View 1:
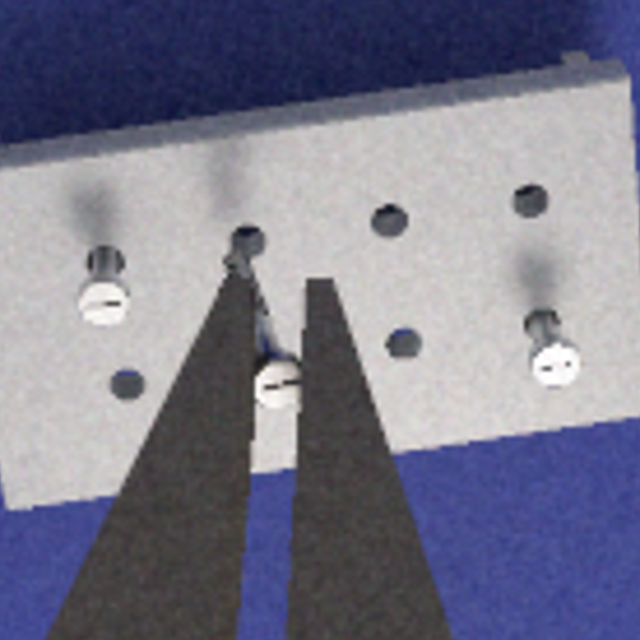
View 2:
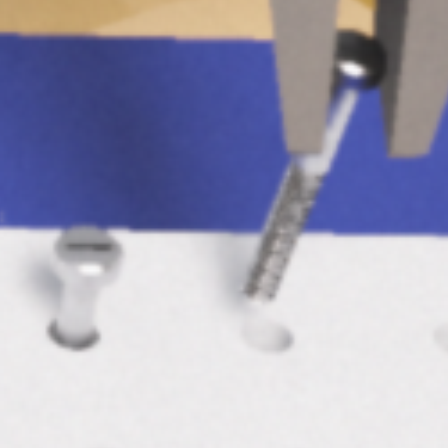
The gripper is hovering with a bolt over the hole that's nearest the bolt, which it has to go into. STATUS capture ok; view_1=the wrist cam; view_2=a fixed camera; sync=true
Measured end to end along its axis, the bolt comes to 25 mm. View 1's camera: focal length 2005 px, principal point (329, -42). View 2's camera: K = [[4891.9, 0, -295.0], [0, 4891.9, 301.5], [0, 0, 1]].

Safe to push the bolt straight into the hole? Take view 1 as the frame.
No. Swing the bolt's back end 8° left, pivoting on its tip. Shift the bolt 1.5 mm right. Then push it straight in.
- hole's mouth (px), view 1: (247, 242)
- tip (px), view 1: (235, 260)
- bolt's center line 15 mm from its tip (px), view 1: (260, 331)
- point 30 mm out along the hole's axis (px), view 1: (261, 390)
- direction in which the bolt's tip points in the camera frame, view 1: [-0.21, -0.35, 0.91]
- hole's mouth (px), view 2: (267, 336)
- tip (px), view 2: (257, 293)
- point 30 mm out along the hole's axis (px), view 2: (333, 40)
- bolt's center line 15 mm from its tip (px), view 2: (315, 150)
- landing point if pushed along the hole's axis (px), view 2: (248, 333)
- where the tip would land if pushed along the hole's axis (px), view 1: (234, 241)
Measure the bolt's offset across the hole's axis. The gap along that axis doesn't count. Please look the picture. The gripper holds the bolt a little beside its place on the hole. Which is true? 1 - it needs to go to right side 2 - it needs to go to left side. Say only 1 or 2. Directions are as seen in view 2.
1
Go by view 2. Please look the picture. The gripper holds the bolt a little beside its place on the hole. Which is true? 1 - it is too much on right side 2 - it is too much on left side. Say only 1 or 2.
2
